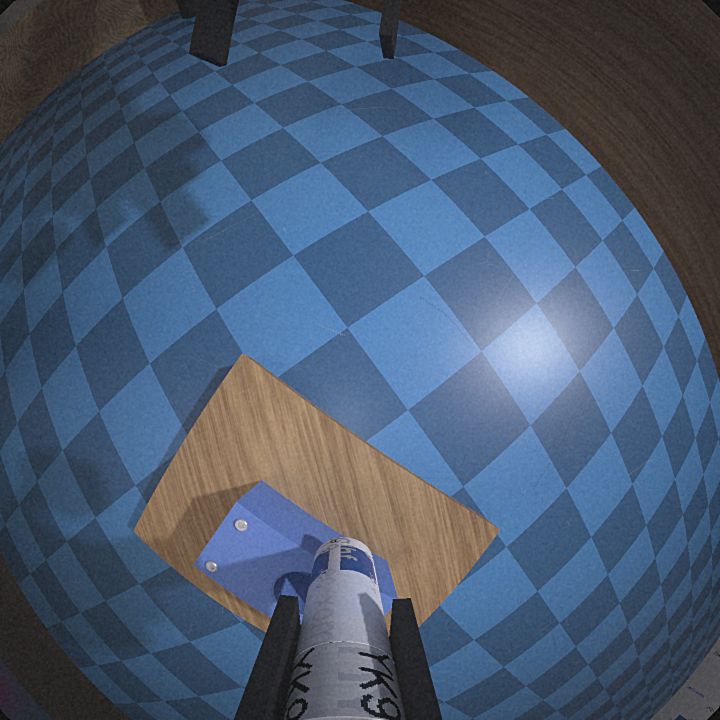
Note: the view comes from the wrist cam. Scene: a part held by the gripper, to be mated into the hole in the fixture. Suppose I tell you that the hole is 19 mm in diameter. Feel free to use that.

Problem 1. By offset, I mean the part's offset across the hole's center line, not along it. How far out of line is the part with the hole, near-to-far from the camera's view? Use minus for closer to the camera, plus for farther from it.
-17.1 mm

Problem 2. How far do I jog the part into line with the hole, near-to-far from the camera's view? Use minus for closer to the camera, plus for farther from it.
+17.1 mm

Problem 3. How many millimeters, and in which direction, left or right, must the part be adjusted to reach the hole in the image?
12.2 mm, left
